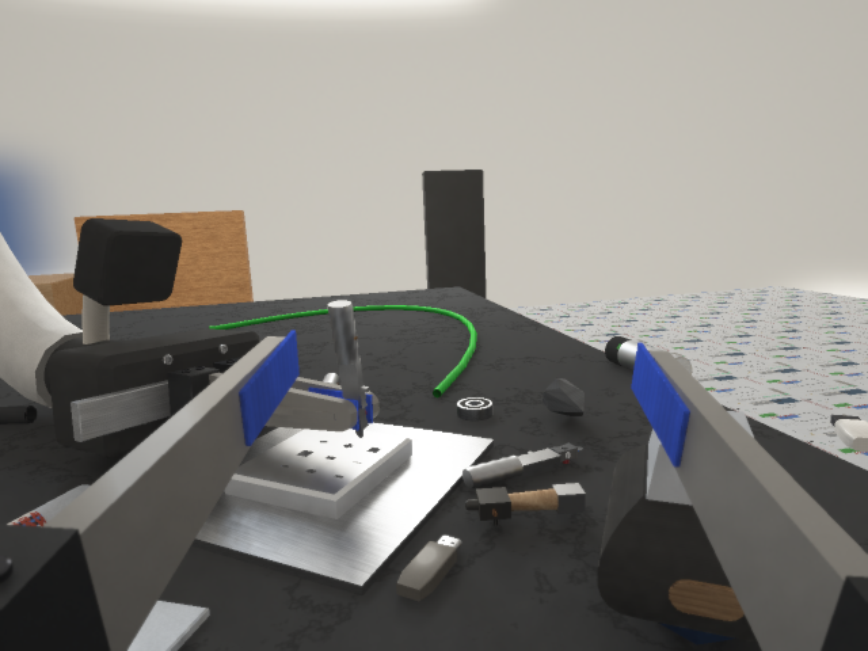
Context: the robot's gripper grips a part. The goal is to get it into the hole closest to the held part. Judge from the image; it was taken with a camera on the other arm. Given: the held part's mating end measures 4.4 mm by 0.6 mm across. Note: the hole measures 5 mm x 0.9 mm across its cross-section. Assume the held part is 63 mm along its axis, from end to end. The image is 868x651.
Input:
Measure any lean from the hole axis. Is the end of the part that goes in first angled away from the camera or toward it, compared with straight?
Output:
away

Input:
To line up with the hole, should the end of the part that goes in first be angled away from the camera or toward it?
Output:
toward

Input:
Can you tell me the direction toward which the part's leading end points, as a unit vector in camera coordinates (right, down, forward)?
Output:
[0.09, 0.93, 0.36]

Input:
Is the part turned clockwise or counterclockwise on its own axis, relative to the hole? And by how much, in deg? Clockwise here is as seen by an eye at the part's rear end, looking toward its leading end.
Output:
Can't tell exactly from this view: somewhere between 58 degrees clockwise and 4 degrees counterclockwise. I'd look again from closer, or from another side.

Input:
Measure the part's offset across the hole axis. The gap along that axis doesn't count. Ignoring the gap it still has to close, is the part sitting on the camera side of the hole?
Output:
No

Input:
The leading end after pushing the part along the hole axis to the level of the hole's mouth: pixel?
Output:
[362, 458]

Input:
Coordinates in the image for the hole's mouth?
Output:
[357, 462]

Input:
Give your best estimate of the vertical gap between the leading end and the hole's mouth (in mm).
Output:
9.9

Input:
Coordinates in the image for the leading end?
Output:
[360, 437]

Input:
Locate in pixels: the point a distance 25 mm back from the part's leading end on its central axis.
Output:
[352, 387]
